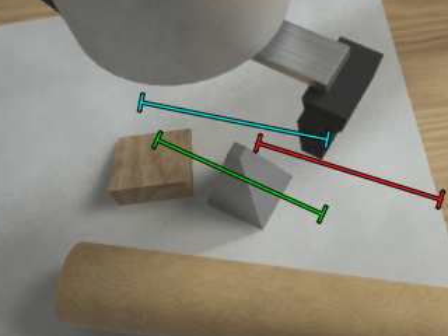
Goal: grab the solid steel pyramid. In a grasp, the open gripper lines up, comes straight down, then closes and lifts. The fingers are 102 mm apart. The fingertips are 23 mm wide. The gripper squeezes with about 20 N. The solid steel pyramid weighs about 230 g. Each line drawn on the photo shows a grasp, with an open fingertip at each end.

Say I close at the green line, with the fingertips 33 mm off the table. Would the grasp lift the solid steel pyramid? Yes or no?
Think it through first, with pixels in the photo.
Open fingertips: (157, 139) and (322, 214)
Way in: clear.
The fingers overlap it by 20 mm from their tips.
Width at the pads: 17 mm
Once gripped, the pads press on it about 15° from head-on.
Weight: about 230 g
Center of mass: (246, 178), 2 mm horizontally from the middle of where it's gripped
The pads can hold that.
Answer: Yes
